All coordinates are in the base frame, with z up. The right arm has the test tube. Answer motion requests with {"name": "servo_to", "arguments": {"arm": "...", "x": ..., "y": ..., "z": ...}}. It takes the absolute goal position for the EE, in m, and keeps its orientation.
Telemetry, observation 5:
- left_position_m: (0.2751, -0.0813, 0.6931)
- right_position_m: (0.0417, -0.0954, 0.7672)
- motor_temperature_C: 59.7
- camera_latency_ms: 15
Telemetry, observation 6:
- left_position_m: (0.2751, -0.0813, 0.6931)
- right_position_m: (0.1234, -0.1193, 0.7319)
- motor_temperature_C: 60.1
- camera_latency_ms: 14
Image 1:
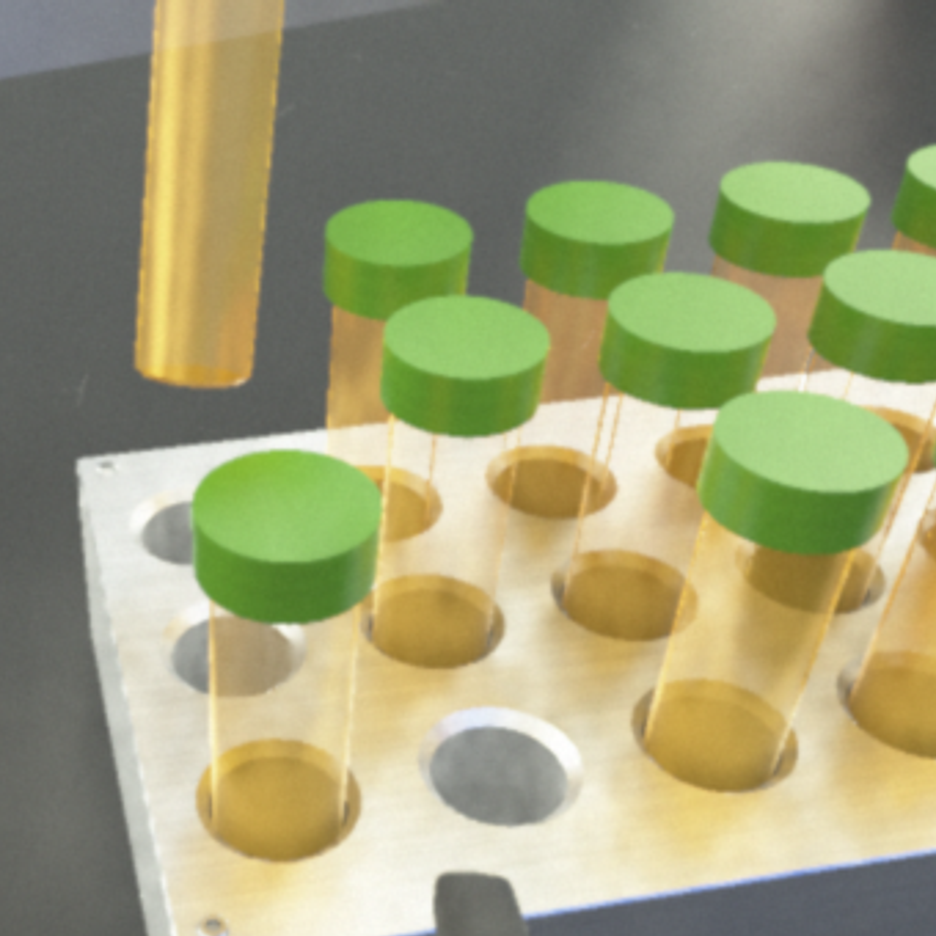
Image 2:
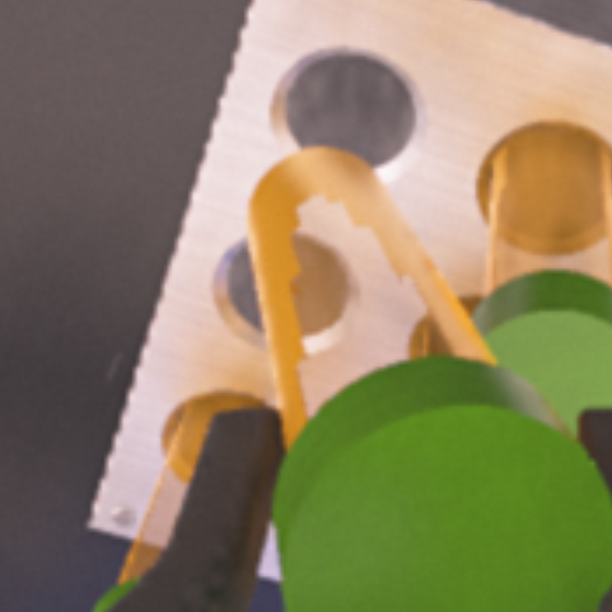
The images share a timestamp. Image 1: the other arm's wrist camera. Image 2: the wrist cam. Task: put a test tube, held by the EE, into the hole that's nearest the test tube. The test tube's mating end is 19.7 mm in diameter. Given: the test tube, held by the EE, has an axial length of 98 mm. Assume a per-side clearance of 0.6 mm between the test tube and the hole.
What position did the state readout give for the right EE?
(0.1234, -0.1193, 0.7319)

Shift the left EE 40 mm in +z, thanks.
{"name": "servo_to", "arguments": {"arm": "left", "x": 0.2751, "y": -0.0813, "z": 0.7331}}

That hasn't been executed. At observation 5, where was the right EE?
(0.0417, -0.0954, 0.7672)
